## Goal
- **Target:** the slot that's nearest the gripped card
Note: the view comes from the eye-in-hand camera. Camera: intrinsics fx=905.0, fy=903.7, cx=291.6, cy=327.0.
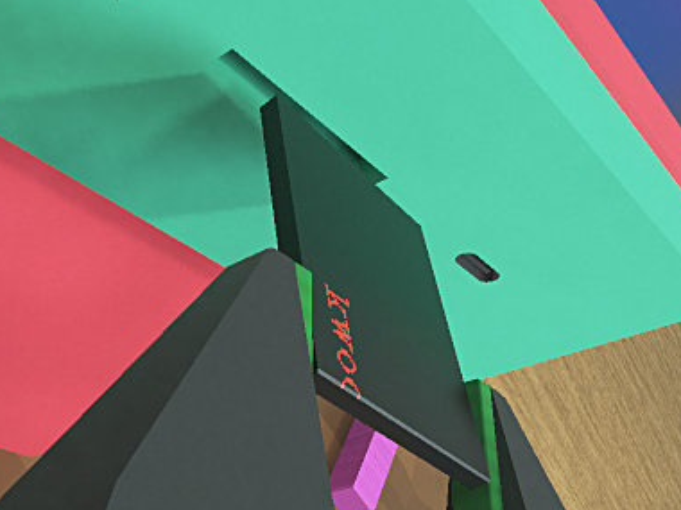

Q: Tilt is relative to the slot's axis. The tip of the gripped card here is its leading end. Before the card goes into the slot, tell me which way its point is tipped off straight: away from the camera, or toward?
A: Away
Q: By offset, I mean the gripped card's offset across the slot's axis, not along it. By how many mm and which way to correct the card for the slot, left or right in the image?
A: 4.4 mm left
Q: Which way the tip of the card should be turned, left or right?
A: It should be turned to the right.
